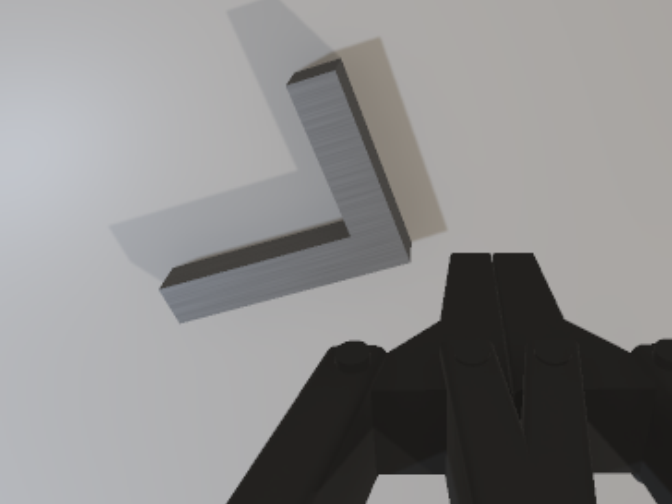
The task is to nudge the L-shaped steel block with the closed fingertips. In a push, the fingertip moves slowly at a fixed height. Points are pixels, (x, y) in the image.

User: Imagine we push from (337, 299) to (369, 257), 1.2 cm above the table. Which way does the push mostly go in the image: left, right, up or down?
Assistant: up

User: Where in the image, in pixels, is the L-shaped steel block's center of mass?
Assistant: (308, 223)

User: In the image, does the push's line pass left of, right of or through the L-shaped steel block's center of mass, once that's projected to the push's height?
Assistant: Right of it

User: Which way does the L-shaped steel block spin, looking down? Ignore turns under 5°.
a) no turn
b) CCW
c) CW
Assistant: b
